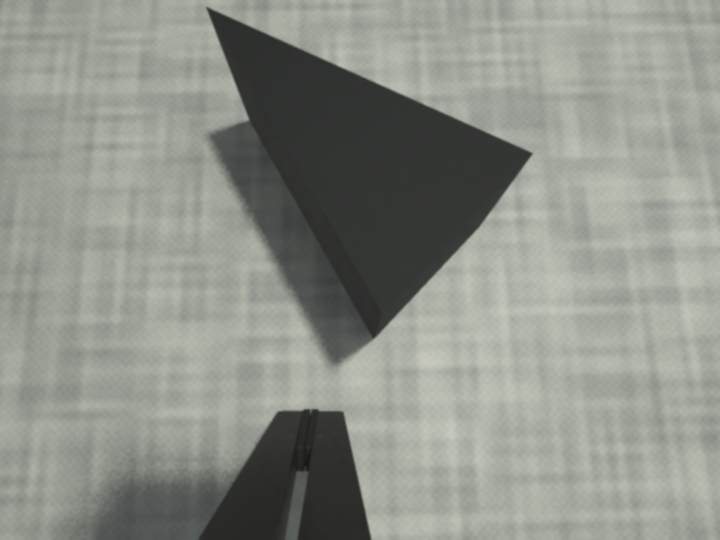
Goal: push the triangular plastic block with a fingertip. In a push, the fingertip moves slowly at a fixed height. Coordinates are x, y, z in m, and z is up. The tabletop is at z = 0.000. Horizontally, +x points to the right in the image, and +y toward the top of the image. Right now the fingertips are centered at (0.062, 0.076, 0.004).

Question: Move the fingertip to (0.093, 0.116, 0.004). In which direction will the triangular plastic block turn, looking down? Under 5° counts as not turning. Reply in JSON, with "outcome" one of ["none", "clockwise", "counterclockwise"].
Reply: {"outcome": "counterclockwise"}

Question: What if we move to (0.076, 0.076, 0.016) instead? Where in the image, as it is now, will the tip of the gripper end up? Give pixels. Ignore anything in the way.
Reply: (374, 421)

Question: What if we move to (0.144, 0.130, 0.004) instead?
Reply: (645, 198)
